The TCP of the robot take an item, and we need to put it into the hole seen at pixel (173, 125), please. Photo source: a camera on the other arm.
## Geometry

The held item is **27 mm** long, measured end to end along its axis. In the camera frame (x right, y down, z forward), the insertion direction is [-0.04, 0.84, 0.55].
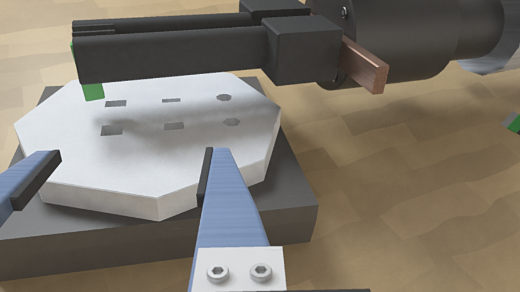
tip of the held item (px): [95, 97]
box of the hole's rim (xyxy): [163, 121, 183, 130]
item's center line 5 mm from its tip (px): [92, 87]
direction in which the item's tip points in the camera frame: [0.04, 0.85, 0.52]
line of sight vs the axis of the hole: 60 degrees
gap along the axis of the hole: 9 mm
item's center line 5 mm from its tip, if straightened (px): [93, 88]
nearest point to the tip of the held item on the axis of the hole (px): [172, 109]
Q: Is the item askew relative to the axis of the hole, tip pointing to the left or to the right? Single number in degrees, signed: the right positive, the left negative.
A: 4
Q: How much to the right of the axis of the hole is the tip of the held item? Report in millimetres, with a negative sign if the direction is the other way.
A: -33
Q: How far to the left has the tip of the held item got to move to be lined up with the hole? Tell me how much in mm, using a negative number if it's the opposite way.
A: -33
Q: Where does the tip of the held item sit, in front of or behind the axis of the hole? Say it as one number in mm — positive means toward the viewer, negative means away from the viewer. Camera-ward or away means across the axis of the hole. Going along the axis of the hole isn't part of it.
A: -19
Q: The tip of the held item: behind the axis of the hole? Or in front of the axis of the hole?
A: behind
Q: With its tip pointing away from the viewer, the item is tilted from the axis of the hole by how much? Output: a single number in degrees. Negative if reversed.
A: -3
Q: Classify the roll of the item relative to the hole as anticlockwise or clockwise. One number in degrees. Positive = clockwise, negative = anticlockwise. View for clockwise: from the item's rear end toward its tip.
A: -8
